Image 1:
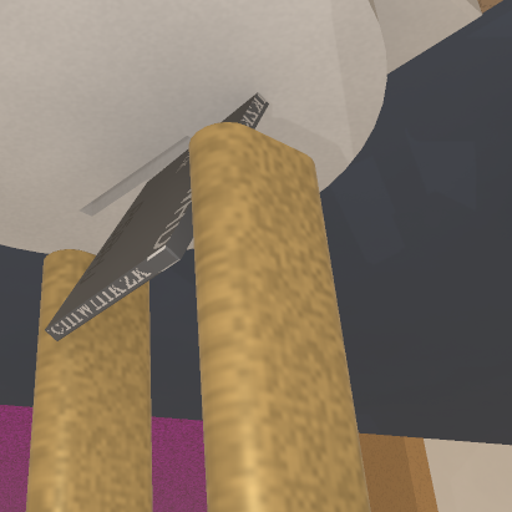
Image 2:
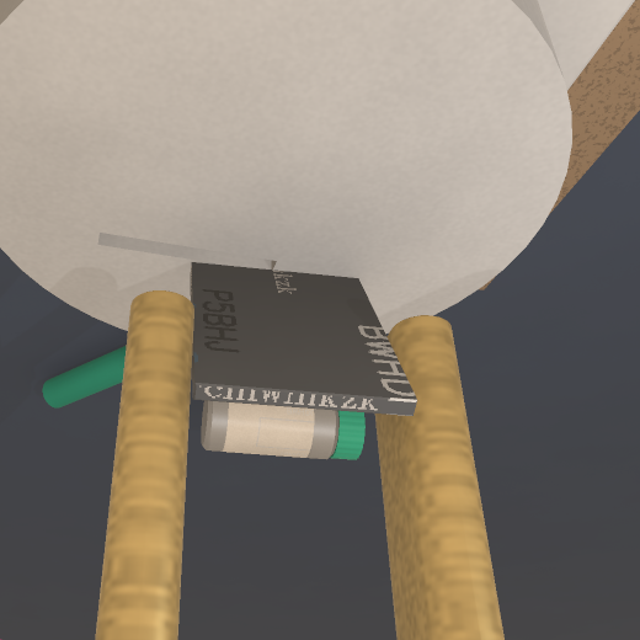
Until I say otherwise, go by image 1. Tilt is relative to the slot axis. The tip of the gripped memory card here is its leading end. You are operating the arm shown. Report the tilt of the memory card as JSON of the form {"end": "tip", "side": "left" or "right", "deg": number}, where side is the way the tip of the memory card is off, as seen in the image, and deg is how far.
{"end": "tip", "side": "right", "deg": 23}
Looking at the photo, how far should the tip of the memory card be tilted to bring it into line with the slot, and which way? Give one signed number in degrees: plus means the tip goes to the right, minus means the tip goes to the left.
-23°
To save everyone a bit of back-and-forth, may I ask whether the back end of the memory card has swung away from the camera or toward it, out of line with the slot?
Toward
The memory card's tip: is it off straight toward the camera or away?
Away, by 19°.
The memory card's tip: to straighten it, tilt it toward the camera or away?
Toward, by 19°.
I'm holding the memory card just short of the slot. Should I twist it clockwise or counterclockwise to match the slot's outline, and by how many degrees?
Clockwise, 5 degrees.
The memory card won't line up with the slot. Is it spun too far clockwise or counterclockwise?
It's spun 5° too far counterclockwise.
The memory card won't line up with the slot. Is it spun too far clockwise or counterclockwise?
It's spun 5° too far counterclockwise.
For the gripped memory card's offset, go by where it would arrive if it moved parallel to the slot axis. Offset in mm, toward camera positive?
8.3 mm
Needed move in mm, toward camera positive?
-8.3 mm
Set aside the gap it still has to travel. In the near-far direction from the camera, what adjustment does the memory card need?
Move it farther from the camera.
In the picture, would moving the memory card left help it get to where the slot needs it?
Yes
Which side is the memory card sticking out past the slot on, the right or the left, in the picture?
right
